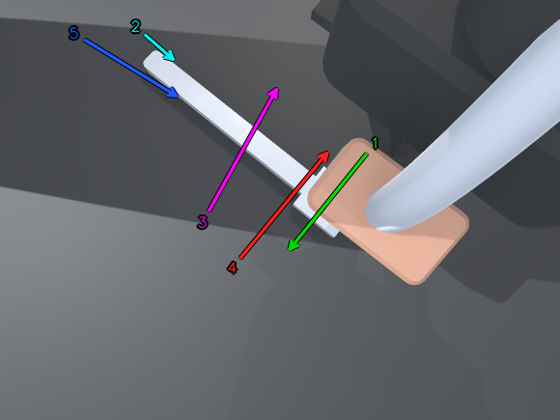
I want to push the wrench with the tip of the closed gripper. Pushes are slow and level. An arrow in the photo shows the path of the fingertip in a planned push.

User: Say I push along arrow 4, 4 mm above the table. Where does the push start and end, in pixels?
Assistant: From (240, 257) to (326, 153)

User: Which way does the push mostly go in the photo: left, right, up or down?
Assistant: up

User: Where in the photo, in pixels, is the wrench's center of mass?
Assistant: (254, 143)

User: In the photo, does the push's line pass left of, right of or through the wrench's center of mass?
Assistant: Right of it

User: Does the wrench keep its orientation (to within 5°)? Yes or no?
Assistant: No
